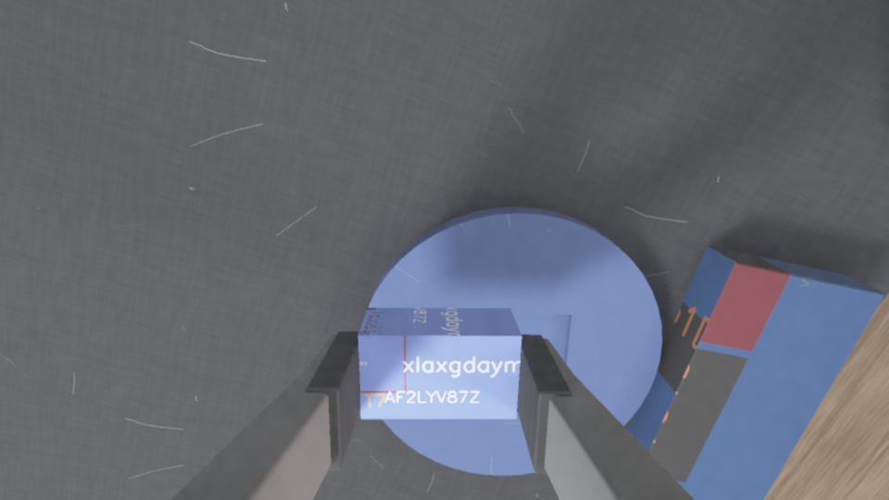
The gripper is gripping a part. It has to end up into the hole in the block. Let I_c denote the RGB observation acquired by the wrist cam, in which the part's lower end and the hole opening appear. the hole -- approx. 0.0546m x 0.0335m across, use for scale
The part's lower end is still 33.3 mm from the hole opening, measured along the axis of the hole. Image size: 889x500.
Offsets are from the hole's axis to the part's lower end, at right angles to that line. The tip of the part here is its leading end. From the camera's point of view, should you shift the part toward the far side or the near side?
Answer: The far side
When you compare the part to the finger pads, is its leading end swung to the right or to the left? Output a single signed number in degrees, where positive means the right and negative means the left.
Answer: -1
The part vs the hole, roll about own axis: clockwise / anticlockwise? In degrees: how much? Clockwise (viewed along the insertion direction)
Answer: Clockwise, 1°
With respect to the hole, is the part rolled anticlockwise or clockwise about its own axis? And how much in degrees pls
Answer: Clockwise, 1°
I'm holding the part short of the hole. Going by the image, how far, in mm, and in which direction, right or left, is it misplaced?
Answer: 27.6 mm, left
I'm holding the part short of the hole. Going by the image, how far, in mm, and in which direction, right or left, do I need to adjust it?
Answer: 27.6 mm, right
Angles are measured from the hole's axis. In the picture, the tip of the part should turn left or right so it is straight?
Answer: right
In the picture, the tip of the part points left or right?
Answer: left
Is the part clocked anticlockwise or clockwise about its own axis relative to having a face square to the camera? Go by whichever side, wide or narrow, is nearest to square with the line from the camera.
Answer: Clockwise
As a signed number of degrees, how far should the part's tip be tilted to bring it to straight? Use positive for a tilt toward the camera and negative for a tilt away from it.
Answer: +4°
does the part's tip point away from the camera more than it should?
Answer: yes
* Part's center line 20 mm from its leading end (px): [439, 374]
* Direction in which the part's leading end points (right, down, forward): [-0.03, -0.26, 0.96]
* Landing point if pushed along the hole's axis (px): [439, 305]
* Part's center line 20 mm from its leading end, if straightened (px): [438, 378]
